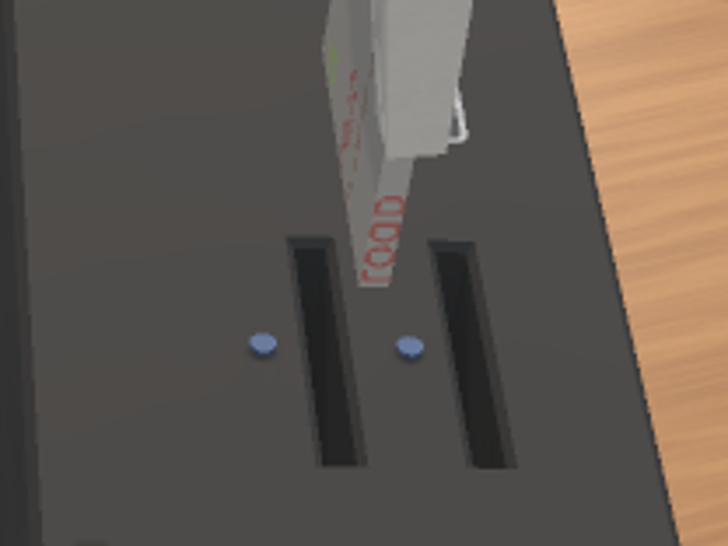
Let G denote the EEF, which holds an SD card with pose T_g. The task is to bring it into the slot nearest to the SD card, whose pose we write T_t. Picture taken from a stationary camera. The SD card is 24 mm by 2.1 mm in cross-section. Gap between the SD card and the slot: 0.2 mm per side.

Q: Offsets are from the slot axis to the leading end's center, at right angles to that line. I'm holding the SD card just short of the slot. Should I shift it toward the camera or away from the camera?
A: I should shift it away from the camera.
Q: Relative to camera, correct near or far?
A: Far
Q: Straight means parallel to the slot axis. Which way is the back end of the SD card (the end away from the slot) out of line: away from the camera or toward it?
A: Toward it
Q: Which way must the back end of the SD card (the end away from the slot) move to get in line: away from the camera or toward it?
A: Away from the camera
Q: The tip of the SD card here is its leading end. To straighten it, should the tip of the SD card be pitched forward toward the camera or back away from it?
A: The tip should be pitched forward toward the camera.
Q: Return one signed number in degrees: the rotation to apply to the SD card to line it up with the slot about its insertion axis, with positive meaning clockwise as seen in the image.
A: 2
